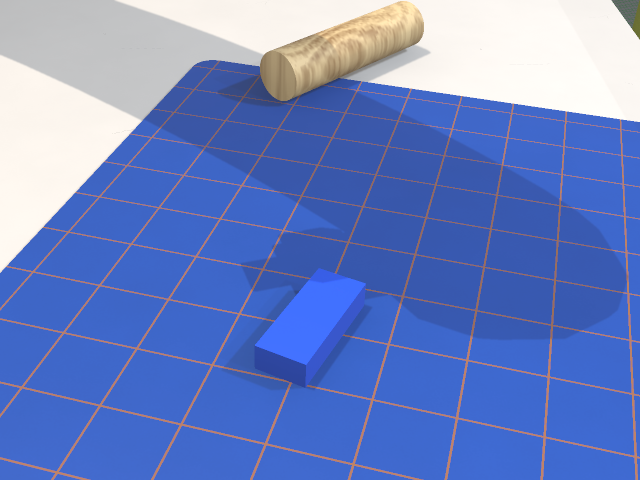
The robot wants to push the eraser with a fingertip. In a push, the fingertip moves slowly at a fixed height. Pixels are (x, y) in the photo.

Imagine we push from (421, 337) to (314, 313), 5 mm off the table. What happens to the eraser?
It slides, and turns counterclockwise by about 45° (seen from above).
